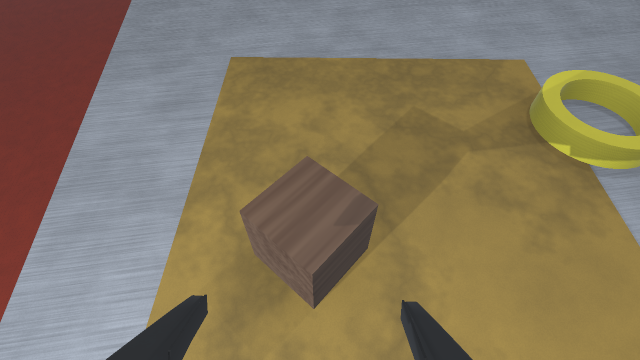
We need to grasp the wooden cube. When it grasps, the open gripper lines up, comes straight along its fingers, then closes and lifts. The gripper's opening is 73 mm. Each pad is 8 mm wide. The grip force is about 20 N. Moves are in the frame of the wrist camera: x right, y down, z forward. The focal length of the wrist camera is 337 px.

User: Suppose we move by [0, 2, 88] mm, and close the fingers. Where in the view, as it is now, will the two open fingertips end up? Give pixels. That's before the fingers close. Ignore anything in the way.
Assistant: [253, 255] and [367, 258]

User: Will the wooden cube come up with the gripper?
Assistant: No.

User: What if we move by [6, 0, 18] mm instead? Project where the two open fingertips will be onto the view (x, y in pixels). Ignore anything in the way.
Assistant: [235, 288] and [405, 293]

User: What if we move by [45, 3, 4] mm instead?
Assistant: [326, 306] and [516, 312]

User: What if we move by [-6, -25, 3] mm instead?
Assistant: [195, 237] and [384, 241]

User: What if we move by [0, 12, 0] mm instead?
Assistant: [207, 334] and [401, 340]

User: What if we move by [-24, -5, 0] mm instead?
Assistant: [144, 291] and [337, 297]

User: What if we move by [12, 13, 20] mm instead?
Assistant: [250, 315] and [417, 320]
